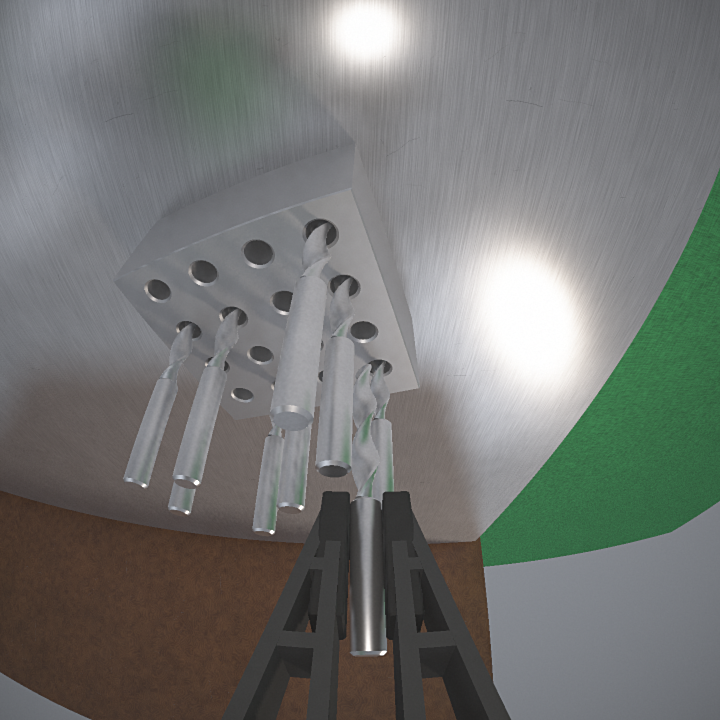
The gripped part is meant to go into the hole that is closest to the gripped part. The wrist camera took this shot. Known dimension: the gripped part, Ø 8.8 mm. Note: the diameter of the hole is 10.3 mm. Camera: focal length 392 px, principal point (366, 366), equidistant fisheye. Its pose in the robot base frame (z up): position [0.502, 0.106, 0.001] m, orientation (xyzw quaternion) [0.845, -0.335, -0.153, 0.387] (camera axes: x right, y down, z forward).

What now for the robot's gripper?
Swing the gripped part's tail end 5 degrees to the far side, pivoting on its leading end. Then slide it straight in.

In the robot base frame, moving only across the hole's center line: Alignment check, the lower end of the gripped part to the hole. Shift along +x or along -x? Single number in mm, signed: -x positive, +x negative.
0.2

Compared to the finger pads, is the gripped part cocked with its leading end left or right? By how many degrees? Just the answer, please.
left, 1 degree

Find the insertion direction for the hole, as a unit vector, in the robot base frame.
[0.00, 0.00, -1.00]

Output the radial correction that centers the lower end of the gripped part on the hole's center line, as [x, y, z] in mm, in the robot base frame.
[-0.2, 0.2, 0.0]
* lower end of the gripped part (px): (363, 371)
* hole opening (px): (363, 332)
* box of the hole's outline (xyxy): [350, 322, 375, 341]
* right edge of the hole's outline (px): (376, 332)
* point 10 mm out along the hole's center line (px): (363, 350)
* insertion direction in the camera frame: [0.00, -0.76, 0.65]
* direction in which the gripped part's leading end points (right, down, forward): [-0.02, -0.69, 0.72]
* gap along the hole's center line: 20.4 mm
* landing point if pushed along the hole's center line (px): (363, 332)
